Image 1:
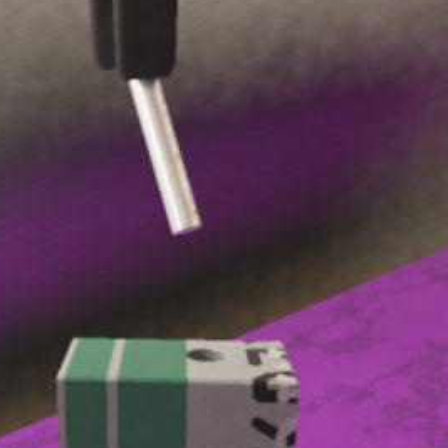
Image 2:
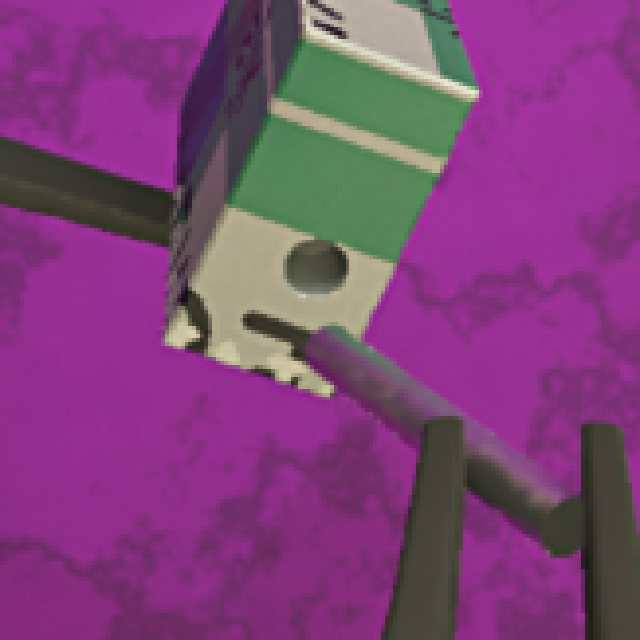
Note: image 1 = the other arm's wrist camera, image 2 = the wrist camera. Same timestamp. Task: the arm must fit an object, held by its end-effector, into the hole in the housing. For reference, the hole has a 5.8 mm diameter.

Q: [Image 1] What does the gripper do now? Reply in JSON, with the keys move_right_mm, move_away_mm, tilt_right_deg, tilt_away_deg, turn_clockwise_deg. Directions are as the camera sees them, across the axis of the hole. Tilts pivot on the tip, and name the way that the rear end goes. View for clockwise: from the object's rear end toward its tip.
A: {"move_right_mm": 3.1, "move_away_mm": 1.4, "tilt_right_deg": 17, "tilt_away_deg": -20, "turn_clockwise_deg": 0}
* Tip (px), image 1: (187, 229)
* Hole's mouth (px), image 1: (206, 354)
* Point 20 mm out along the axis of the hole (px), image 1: (209, 223)
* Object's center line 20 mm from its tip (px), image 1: (149, 99)
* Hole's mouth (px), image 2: (316, 269)
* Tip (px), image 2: (328, 349)
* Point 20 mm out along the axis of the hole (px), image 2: (327, 391)
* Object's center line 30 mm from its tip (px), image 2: (546, 510)
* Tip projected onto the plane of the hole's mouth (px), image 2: (316, 235)
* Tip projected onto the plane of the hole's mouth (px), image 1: (185, 357)
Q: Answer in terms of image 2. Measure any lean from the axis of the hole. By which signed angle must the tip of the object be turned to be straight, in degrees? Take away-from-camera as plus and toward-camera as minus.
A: -6°
